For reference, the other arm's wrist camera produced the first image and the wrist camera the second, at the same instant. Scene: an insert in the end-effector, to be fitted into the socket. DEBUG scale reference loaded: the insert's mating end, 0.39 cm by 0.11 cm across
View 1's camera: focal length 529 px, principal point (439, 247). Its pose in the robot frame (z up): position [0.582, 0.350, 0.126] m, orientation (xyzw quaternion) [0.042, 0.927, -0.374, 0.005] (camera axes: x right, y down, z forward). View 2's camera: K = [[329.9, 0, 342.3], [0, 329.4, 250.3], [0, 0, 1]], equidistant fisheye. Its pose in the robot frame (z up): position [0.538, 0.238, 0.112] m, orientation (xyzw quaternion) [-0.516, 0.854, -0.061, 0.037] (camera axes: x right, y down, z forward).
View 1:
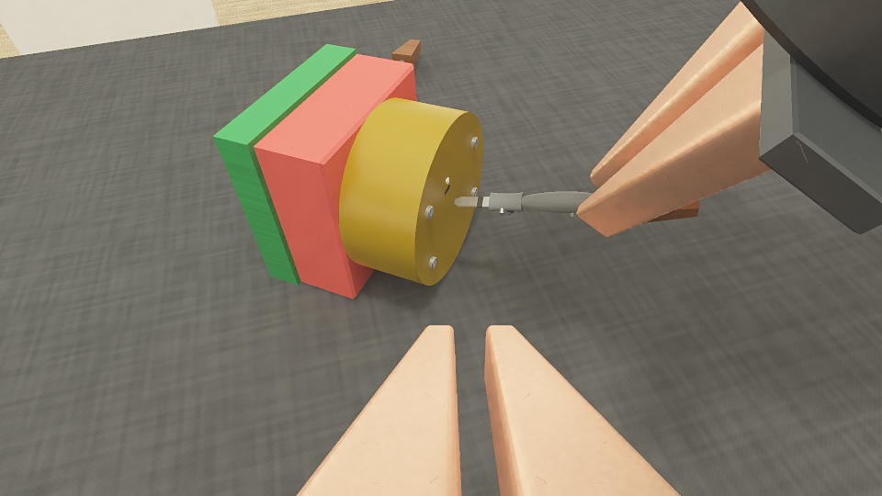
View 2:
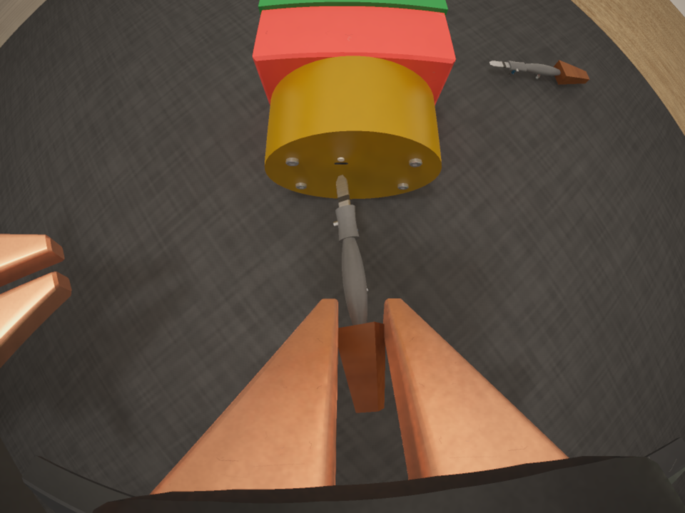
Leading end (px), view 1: (454, 201)
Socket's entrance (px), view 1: (447, 189)
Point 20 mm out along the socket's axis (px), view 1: (506, 204)
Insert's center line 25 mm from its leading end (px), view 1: (530, 202)
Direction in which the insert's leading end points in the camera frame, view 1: [-0.93, -0.03, 0.38]
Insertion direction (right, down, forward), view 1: [-0.92, -0.26, 0.30]
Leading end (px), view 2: (340, 175)
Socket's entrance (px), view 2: (341, 163)
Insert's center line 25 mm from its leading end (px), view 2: (350, 247)
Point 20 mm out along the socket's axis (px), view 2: (340, 225)
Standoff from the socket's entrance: 2 mm
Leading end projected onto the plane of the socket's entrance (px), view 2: (340, 168)
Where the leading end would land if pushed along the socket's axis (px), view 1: (447, 200)
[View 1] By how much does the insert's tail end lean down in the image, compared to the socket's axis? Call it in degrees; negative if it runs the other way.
-13
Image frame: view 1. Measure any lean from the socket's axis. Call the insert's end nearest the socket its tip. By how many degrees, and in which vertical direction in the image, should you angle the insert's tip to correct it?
13° up
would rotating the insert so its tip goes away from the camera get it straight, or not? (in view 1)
no
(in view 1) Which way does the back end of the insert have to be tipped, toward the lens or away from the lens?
Away from the lens
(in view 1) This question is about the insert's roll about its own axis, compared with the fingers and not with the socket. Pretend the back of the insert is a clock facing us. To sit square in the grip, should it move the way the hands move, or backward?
It should move the way the hands move, 25°.
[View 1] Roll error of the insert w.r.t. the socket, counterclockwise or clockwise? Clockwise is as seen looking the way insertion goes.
Counterclockwise
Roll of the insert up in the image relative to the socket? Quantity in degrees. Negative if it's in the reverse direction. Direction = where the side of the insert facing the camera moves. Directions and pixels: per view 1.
-24
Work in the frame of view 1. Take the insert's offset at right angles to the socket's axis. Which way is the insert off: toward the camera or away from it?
Away from the camera, 3 mm.
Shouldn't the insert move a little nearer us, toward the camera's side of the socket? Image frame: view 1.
Yes
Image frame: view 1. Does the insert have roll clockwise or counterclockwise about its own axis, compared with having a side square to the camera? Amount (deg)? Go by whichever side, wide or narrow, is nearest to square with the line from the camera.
Hard to tell from this view: somewhere between 61° clockwise and 22° clockwise. A closer look or another angle would help.
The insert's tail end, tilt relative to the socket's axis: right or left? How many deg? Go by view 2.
6° right
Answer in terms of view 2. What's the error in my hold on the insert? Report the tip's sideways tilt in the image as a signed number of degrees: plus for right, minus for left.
-6°
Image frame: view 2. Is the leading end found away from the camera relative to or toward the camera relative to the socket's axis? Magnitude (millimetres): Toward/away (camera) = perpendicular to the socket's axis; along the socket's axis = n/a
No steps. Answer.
4 mm away
